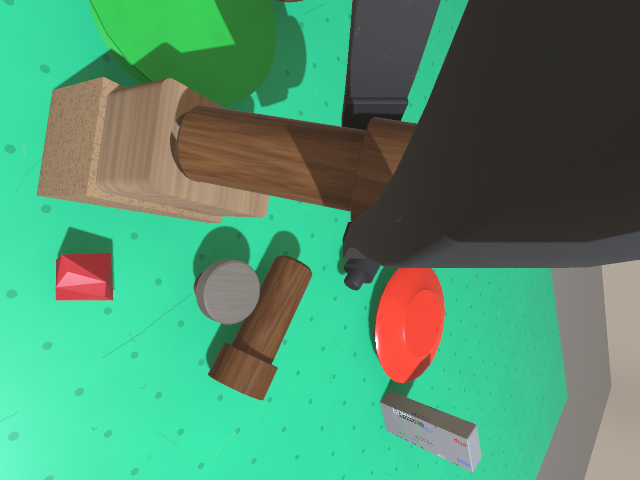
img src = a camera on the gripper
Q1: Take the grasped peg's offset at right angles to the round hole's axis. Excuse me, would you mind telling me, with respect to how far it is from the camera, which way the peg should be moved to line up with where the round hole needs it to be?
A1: Farther from the camera
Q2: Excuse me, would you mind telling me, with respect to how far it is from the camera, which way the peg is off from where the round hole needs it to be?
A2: Too near the camera
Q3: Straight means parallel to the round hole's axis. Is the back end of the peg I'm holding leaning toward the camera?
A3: No.
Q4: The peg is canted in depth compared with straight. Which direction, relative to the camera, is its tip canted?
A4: Toward the camera
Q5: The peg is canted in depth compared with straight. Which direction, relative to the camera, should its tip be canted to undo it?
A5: Away from the camera
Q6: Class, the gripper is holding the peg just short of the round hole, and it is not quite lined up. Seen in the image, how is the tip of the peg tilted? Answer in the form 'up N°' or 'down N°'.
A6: up 13°
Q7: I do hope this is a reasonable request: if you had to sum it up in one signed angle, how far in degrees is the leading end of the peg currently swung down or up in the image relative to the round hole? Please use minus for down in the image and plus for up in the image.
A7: +13°
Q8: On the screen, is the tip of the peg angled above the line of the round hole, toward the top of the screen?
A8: Yes
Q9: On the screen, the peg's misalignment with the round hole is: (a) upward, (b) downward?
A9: (a) upward
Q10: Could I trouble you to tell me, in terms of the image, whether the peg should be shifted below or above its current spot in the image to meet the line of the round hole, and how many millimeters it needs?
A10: Below, 1.6 mm
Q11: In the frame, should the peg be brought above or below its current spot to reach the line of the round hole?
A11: Below
